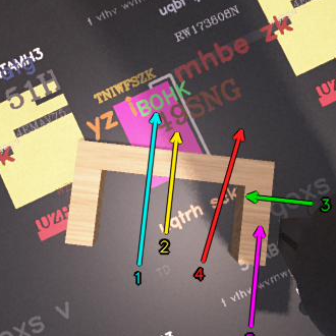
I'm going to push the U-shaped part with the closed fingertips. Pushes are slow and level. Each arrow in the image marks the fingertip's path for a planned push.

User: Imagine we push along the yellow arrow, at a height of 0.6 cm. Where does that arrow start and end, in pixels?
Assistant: From (166, 232) to (177, 133)

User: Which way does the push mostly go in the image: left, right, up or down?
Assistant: up

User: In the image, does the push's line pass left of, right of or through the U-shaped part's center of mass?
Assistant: Through it

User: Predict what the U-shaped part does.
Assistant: It slides along with almost no turn.
